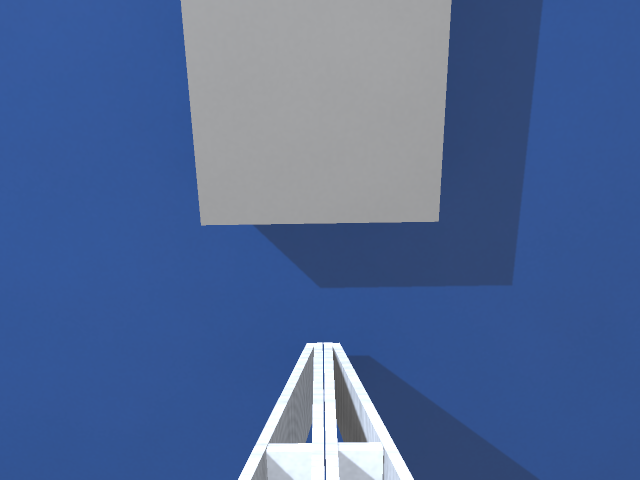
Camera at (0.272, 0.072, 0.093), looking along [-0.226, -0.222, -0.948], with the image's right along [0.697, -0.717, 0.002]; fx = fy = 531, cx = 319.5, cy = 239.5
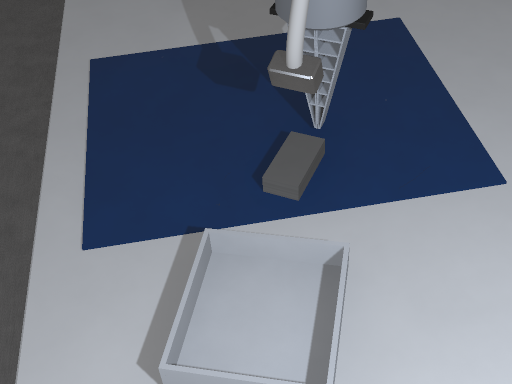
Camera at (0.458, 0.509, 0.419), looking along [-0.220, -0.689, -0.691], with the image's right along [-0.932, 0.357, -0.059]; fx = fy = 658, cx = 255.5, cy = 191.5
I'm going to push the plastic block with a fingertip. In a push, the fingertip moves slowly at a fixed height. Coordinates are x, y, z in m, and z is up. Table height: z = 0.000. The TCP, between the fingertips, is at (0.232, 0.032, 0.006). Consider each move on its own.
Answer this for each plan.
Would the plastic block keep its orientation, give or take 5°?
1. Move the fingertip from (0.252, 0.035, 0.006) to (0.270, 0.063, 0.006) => Yes.
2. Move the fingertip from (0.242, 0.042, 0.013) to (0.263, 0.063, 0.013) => Yes.
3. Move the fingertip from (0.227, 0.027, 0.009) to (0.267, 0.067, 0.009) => Yes.
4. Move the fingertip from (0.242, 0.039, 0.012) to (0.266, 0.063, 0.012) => Yes.
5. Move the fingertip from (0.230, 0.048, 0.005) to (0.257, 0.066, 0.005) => Yes.
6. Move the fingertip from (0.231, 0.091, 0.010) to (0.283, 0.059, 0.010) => No.
